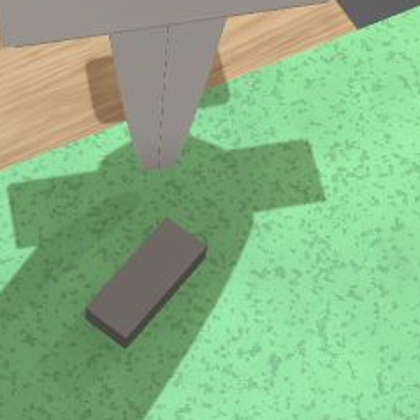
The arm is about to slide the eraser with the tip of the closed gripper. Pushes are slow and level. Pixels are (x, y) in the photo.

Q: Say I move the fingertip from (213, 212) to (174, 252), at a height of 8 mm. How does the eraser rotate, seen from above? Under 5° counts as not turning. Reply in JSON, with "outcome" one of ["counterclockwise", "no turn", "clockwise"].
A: {"outcome": "no turn"}
